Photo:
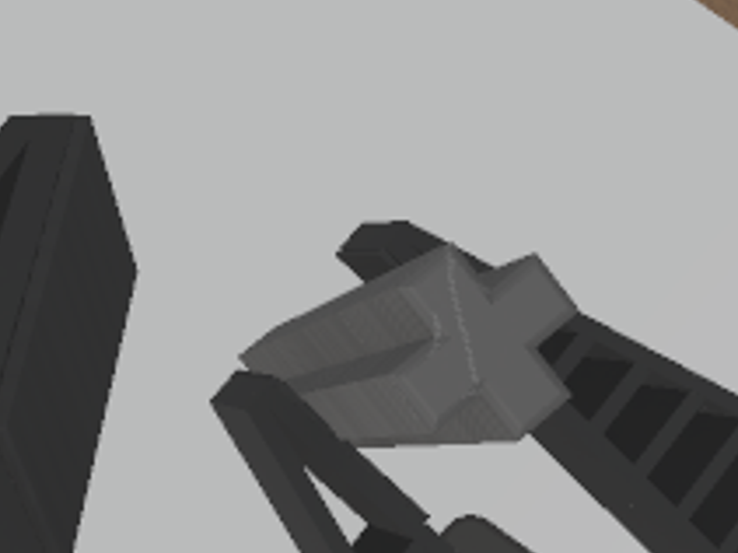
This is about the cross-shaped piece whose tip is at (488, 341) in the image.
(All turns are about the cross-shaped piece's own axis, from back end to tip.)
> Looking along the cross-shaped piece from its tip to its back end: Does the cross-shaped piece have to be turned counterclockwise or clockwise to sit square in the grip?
counterclockwise

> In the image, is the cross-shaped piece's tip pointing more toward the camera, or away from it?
toward
